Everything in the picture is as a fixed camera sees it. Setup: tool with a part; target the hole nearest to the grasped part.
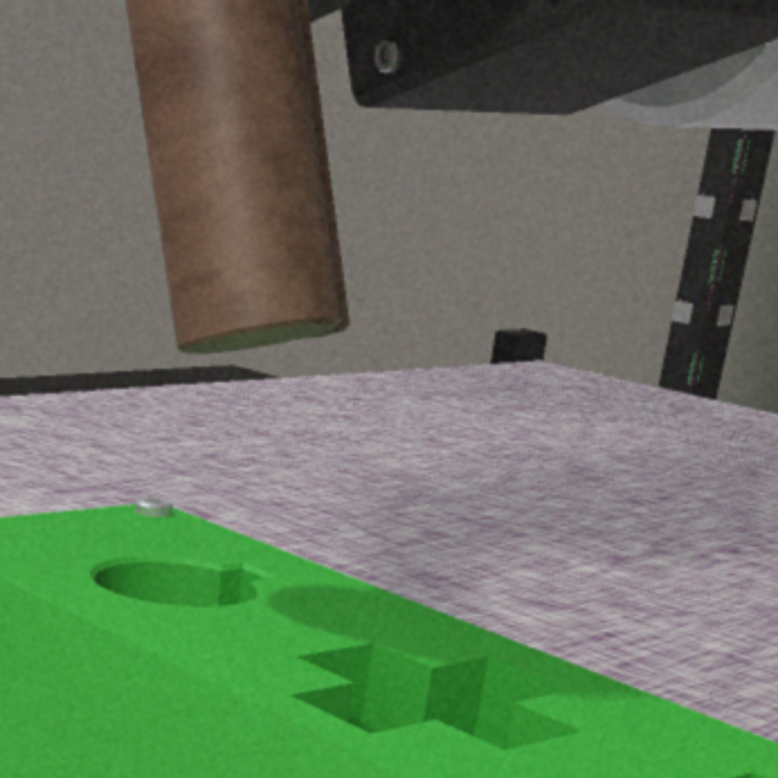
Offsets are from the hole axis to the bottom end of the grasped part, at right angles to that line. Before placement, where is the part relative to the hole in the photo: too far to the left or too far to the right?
It's too far to the right.

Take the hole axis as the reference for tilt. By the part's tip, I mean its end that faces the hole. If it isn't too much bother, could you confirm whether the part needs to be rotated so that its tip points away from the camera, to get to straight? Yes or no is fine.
Yes

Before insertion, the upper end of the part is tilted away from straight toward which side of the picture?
Left

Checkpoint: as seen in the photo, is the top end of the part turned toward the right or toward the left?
left

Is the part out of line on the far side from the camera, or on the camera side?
On the far side from the camera, 7 mm.

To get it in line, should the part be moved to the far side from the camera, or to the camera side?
To the camera side, 7 mm.

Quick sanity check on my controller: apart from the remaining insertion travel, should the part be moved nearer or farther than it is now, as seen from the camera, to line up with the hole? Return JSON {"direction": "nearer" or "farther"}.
{"direction": "nearer"}
